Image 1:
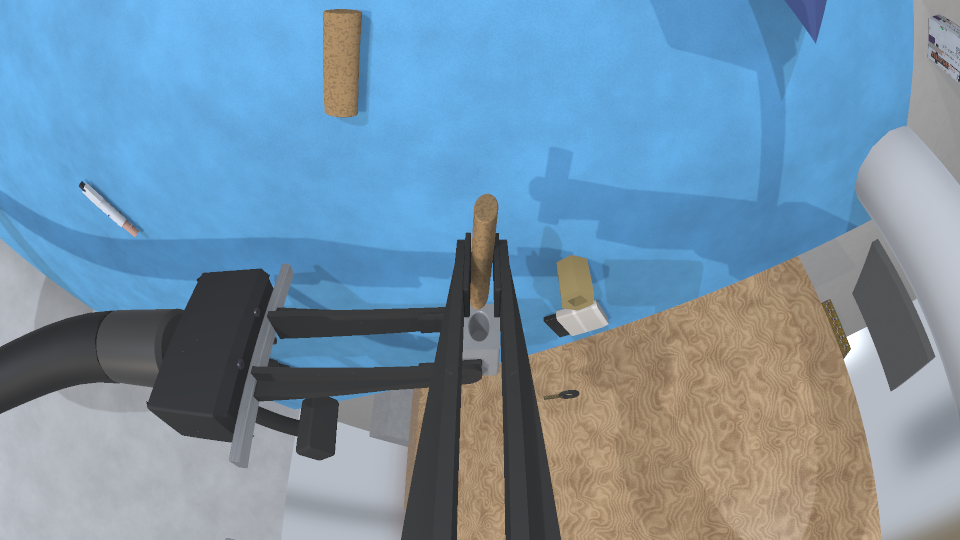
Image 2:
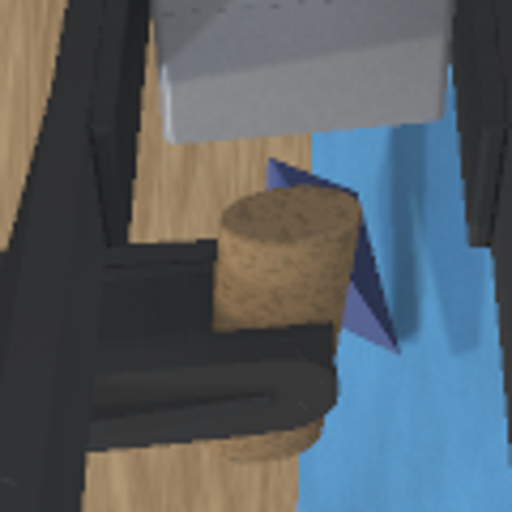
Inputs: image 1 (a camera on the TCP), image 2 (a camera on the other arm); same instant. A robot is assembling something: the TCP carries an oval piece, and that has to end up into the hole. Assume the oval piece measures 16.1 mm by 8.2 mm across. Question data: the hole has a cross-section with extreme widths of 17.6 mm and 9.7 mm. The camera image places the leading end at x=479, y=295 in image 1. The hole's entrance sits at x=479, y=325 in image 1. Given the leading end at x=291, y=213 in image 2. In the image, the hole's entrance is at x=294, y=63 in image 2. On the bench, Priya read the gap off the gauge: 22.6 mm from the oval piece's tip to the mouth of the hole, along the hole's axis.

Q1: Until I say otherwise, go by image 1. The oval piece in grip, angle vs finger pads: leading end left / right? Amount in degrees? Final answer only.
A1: 3° left
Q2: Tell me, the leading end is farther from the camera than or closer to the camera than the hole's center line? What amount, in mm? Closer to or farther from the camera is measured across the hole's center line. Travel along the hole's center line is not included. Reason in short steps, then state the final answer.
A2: Image 1: leading end at x=479, y=295, hole at x=479, y=325
Image 2: leading end at x=291, y=213, hole at x=294, y=63
Let g be the gap along the axis, d the offset away from image 1's camera, and s the offset to the right in image 1
s ≈ 0.0 mm
In image 1 it looks 13.2 mm out along the axis: 0.6 g + 0.8 d = 13.2
In image 2 it looks 16.4 mm out along the axis: 0.73 g - 0.07 d - 0.68 s = 16.4
Solving: g = 22.4 mm, d = -0.3 mm
Final answer: 0.3 mm closer
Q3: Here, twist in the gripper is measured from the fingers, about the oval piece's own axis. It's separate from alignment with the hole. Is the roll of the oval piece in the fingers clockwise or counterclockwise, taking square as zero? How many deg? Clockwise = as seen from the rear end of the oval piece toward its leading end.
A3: 7° clockwise
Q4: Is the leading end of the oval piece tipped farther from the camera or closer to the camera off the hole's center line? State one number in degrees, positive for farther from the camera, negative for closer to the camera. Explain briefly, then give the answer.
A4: If it were straight, the oval piece would be seen about 42° from end-on
It's seen about 38° from end-on
Its rear end leans 42 - 38 = 4° closer to the camera, so its leading end points farther from the camera
Final answer: 4
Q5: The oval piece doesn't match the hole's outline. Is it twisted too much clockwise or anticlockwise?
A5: clockwise
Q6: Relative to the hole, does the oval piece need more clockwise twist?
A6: No.
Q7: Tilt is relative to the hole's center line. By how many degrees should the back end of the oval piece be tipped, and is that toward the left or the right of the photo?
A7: 3°, toward the left.
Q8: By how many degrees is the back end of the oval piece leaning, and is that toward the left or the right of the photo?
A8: 3°, toward the right.
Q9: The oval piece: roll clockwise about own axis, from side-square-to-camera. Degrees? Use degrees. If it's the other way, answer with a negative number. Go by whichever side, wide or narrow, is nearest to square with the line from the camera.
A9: 3
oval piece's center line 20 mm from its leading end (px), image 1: x=481, y=263
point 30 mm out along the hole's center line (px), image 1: x=478, y=282
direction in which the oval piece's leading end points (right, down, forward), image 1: [-0.05, 0.66, 0.75]
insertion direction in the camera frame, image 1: [0.00, 0.72, 0.70]
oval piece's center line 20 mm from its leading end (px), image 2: x=278, y=317
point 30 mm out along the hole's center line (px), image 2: x=296, y=256
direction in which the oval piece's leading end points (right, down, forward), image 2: [0.08, -0.72, -0.69]
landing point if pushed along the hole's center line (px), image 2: x=289, y=64
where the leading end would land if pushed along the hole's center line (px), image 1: x=479, y=326
